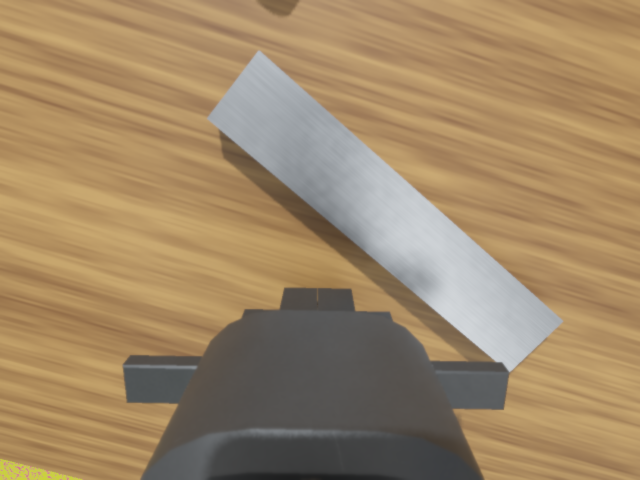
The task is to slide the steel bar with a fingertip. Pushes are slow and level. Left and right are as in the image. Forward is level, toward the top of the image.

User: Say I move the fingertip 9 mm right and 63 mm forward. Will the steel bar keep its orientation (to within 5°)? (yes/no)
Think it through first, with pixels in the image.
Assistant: The push goes from (317, 307) to (344, 139).
In the image, it goes mostly up.
The center of mass is at (391, 221).
The push's line passes left of the center of mass.
Pushing up, left of the center of mass, turns it clockwise.
Answer: no
